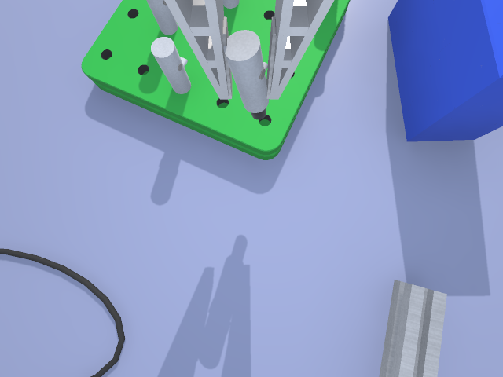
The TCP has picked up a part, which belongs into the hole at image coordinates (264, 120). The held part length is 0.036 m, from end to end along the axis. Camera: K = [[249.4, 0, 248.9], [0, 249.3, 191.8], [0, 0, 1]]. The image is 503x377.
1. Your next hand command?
Swing the part's tail end 8° right and 2° closer to the camera, pivoting on its lower end. Shift the part 2.8 mm right and 8.9 mm farther from the camera. Then push it straight in.
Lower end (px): [259, 113]
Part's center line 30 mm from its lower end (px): [245, 61]
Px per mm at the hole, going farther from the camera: 1.8
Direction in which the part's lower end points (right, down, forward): [0.18, 0.23, 0.96]
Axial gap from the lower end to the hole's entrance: 23.1 mm
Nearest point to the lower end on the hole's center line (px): [265, 94]
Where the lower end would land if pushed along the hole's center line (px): [259, 136]
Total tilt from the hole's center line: 8°
